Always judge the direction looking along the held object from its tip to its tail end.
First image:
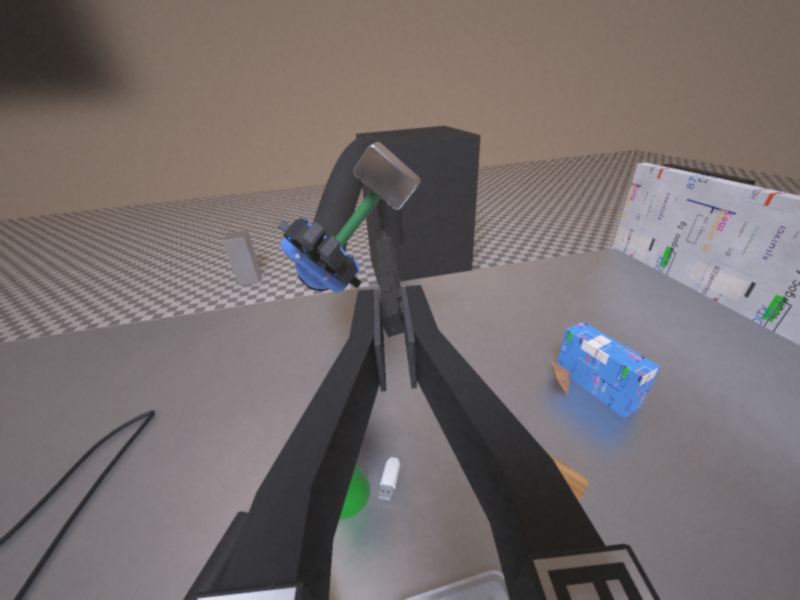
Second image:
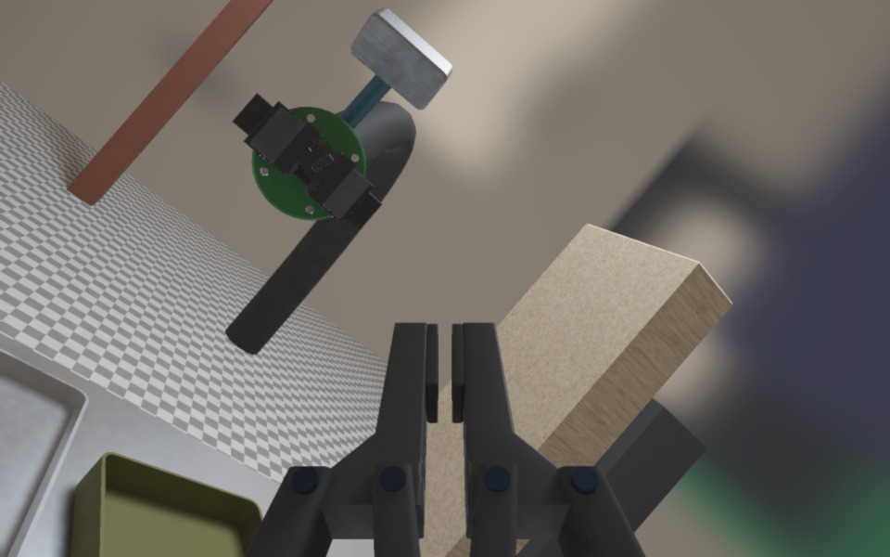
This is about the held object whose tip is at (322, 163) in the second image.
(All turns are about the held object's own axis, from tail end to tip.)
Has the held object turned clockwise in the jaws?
yes
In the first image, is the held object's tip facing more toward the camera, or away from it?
away
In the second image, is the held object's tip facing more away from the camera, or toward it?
toward
